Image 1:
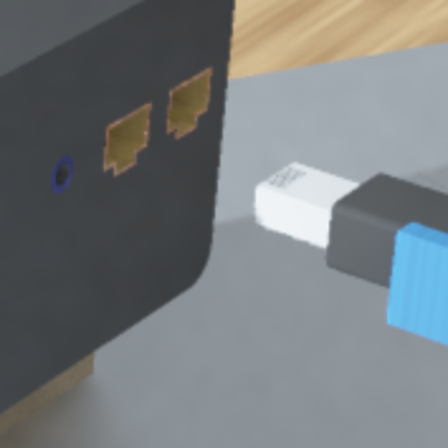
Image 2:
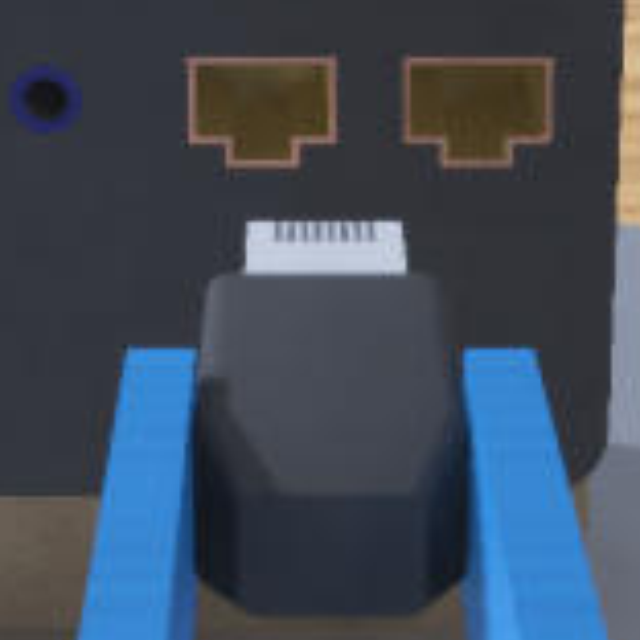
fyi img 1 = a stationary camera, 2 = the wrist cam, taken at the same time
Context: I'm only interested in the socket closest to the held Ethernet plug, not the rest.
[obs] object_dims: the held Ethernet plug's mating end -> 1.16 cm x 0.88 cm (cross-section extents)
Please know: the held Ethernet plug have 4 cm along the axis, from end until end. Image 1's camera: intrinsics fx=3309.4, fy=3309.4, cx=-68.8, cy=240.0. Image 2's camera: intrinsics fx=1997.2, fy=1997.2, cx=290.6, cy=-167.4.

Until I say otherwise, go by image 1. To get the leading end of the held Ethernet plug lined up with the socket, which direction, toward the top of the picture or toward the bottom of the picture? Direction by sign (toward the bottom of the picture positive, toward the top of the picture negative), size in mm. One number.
-0.8
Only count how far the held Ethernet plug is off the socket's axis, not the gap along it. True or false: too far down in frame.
True
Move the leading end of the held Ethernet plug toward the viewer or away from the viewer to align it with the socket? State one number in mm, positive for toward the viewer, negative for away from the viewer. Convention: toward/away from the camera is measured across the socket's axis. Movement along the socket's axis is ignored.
6.2
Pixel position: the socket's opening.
[127, 136]
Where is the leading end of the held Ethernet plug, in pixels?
[272, 191]
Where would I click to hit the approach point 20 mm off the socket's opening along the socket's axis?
[229, 171]
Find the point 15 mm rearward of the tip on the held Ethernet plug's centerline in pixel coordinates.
[352, 218]
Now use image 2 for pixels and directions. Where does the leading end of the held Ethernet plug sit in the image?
[324, 260]
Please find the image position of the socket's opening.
[262, 100]
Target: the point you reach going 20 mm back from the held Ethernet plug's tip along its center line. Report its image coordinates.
[327, 384]
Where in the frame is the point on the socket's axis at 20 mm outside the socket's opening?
[258, 187]
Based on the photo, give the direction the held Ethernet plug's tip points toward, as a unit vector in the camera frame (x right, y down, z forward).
[0.00, -0.21, 0.98]
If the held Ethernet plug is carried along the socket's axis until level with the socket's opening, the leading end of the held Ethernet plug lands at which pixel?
[319, 138]
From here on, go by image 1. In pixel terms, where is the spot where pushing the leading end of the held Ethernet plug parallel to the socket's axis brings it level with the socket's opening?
[142, 146]
